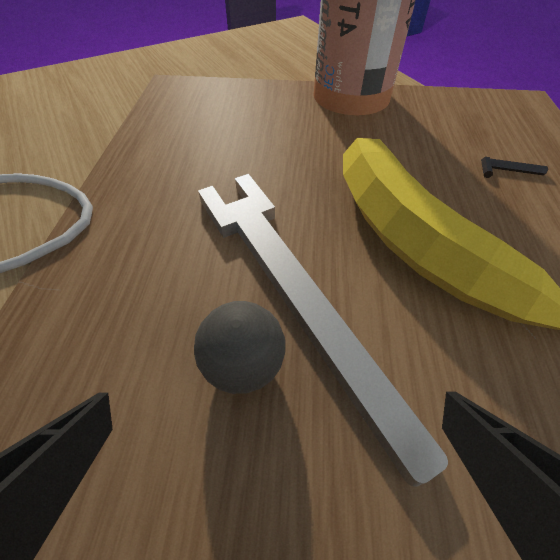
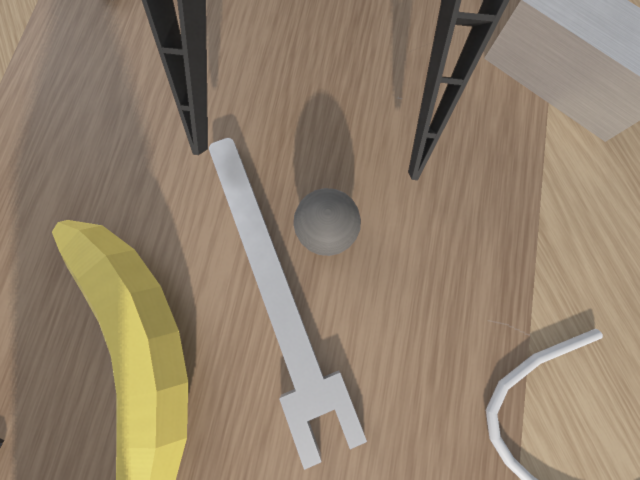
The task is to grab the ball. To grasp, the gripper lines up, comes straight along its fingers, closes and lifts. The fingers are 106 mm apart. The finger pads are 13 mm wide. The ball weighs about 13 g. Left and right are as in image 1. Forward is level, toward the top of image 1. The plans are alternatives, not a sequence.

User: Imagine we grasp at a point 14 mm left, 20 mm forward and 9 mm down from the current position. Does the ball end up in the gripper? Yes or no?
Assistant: Yes

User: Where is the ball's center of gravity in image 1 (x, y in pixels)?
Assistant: (240, 346)

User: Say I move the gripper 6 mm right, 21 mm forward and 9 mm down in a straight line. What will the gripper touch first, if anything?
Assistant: Nothing

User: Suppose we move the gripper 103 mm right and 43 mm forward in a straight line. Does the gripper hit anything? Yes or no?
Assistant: Yes
